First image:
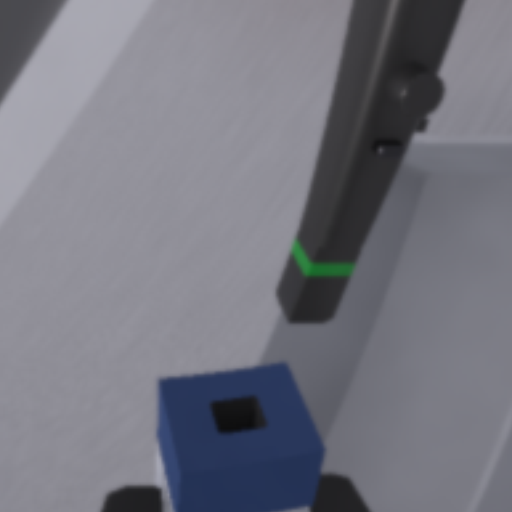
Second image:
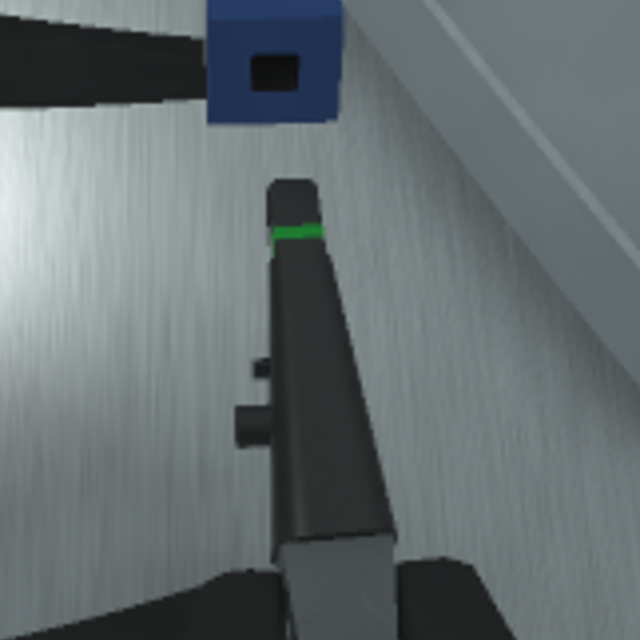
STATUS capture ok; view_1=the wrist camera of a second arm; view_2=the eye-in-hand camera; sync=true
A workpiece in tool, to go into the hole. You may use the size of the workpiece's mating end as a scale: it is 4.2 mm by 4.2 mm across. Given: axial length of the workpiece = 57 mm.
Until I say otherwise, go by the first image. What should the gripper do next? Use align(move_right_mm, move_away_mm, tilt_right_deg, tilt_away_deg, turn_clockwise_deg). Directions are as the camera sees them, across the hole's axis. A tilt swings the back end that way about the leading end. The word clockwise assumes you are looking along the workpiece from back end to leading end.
align(-4.3, -2.2, -12, -6, 0)

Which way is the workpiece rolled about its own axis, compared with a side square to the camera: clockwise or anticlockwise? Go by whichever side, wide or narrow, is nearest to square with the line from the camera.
anticlockwise
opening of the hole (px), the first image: (238, 414)
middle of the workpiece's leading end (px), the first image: (301, 312)
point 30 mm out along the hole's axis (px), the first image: (261, 149)
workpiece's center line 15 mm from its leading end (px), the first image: (356, 166)
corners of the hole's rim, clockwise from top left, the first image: (208, 401), (256, 394), (268, 427), (218, 435)
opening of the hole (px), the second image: (275, 73)
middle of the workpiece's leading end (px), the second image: (290, 189)
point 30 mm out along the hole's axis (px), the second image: (303, 290)
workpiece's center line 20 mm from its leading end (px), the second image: (313, 382)
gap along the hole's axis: 12.1 mm
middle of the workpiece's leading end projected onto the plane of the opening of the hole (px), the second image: (279, 112)
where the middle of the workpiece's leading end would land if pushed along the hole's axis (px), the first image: (287, 402)

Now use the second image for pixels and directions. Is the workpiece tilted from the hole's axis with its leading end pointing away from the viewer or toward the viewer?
toward

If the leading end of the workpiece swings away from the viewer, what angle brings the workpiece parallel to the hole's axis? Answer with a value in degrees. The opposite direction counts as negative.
+13.0
